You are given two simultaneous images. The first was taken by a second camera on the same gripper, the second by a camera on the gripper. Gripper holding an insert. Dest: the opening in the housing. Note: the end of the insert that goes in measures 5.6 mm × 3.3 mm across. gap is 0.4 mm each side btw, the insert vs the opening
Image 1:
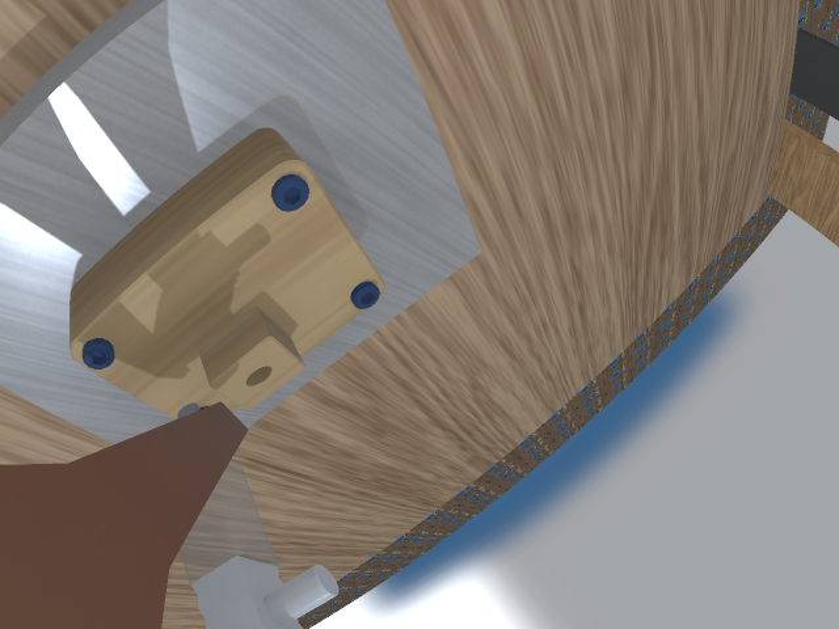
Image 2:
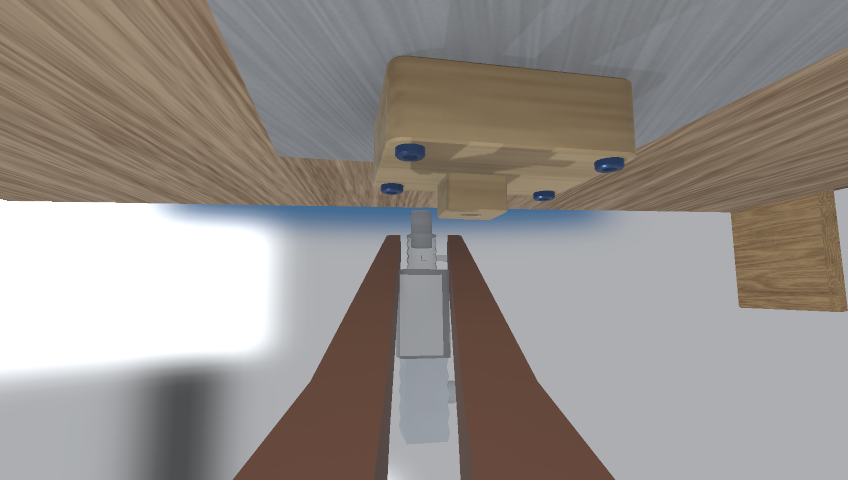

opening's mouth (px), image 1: (259, 376)
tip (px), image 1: (187, 410)
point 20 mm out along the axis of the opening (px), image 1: (295, 454)
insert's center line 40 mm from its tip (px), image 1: (241, 592)
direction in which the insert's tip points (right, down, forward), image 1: [-0.48, -0.58, 0.66]
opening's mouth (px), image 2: (471, 215)
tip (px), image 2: (421, 211)
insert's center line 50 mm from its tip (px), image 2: (423, 413)
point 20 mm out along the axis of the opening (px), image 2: (472, 286)
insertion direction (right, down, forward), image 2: [0.00, -0.99, 0.12]
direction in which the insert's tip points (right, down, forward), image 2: [-0.01, -0.98, 0.20]
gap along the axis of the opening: 0.6 mm
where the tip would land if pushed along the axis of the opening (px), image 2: (421, 209)
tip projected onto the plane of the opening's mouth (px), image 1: (187, 408)
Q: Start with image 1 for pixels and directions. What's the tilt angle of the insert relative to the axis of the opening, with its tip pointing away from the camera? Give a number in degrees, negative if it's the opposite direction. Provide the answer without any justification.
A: 4.3
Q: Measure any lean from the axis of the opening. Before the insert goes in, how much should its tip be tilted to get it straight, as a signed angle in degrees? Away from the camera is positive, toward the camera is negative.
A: -4.3°
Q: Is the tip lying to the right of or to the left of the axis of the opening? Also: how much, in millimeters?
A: left, 16.5 mm
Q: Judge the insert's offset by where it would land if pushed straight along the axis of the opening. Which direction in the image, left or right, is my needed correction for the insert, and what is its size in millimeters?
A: Right, 16.5 mm
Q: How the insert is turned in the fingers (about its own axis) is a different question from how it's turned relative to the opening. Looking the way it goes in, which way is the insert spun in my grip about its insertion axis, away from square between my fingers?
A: Clockwise
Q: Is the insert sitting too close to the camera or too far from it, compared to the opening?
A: Too far
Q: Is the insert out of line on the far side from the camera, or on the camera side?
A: On the far side from the camera, 1.8 mm.
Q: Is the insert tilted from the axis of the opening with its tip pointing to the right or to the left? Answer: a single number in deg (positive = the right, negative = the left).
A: 2.5
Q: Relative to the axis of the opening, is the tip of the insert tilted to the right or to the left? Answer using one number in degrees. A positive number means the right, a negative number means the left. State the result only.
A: 2.5
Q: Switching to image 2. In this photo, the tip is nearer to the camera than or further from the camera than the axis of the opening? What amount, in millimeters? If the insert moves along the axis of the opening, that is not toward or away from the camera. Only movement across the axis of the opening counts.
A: nearer, 9.5 mm
